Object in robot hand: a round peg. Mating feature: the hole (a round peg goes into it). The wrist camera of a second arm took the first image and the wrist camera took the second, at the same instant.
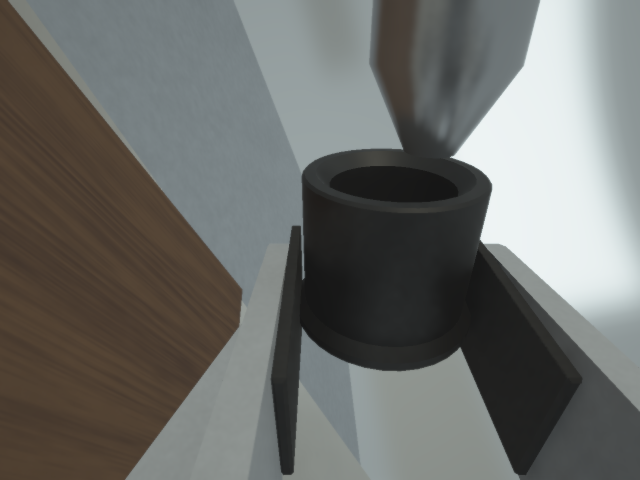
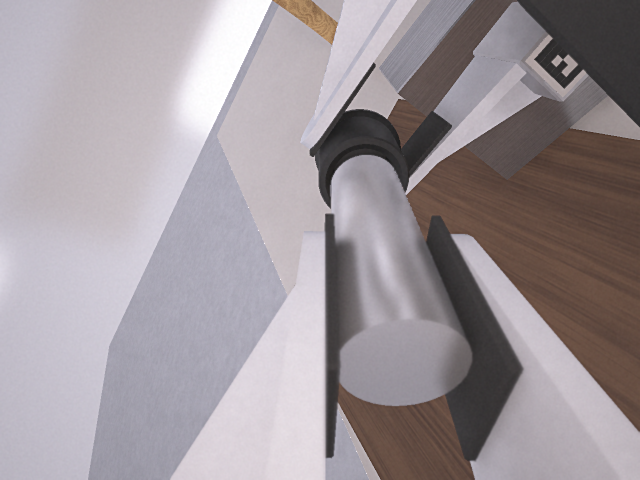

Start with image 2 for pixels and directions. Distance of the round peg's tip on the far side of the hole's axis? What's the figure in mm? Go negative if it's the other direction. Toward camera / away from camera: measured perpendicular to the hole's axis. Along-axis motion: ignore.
-4.7
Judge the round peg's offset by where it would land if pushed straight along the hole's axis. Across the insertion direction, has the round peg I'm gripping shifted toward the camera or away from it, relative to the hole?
It has shifted toward the camera.
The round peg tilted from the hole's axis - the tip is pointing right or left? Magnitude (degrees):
0°
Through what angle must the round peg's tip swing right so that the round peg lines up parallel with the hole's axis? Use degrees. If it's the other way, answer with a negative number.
0
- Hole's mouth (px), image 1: (393, 171)
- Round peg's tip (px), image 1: (429, 151)
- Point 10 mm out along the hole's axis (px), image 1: (401, 94)
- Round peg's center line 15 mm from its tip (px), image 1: (450, 8)
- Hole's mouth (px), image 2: (363, 181)
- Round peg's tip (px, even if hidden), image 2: (361, 171)
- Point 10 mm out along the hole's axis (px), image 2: (367, 197)
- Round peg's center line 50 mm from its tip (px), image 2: (389, 305)
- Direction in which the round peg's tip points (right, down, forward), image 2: [0.01, -0.55, 0.83]
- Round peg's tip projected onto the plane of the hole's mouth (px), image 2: (360, 166)
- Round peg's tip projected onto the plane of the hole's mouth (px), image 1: (425, 179)
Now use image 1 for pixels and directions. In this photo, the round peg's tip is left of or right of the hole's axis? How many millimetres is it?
Right, 4.2 mm
